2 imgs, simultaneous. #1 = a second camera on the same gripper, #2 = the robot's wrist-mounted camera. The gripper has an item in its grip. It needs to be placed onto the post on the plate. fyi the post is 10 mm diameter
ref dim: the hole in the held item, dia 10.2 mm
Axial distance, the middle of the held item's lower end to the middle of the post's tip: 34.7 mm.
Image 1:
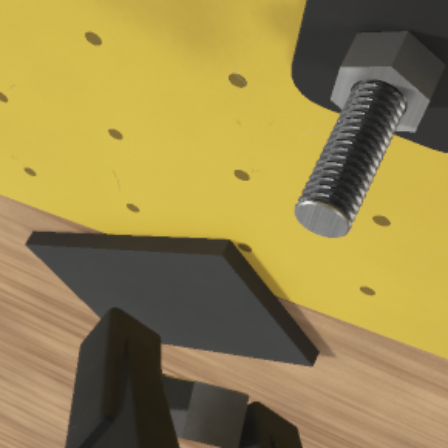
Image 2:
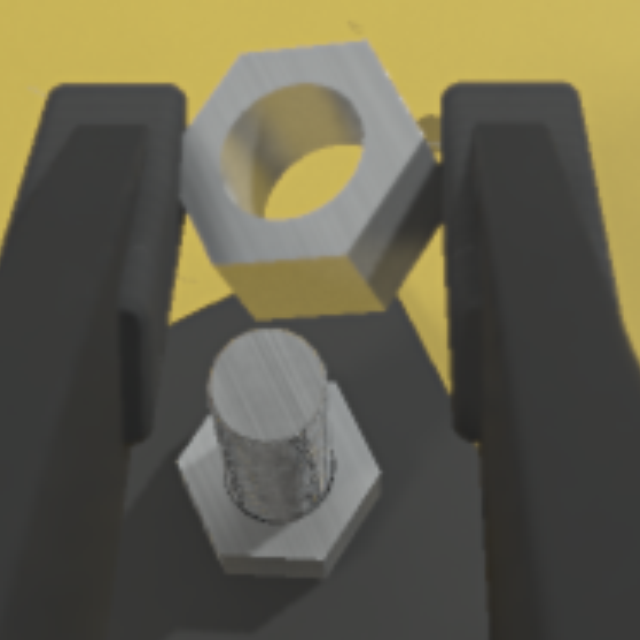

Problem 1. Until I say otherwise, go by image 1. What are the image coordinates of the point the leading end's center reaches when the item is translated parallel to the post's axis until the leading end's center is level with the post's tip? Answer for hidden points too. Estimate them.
(285, 205)
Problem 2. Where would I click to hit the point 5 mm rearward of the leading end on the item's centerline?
(190, 416)
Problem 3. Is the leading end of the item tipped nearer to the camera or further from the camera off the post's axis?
nearer
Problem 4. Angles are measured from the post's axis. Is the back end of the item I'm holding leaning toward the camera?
No.
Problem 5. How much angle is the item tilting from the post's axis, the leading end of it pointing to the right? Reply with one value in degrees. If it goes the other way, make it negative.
-13
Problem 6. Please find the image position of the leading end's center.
(197, 383)
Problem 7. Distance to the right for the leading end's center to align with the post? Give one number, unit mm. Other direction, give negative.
6.4
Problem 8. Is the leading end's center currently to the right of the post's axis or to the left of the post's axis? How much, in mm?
6.4 mm left
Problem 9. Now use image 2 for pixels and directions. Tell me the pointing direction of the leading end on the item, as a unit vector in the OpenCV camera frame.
[0.30, 0.58, 0.76]
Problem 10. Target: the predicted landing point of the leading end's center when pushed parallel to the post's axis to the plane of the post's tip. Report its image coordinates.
(340, 355)
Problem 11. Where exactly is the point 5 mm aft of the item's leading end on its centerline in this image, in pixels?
(308, 175)
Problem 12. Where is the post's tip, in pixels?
(267, 384)
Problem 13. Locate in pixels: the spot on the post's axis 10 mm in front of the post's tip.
(261, 348)
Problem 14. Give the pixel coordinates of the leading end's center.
(333, 210)
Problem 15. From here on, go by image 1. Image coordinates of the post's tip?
(320, 221)
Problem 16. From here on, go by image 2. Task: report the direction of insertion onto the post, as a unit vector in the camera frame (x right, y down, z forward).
[-0.02, 0.48, 0.88]
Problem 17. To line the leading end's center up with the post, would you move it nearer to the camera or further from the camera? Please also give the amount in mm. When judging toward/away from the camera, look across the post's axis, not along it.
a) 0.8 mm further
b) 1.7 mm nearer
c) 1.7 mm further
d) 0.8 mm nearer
b
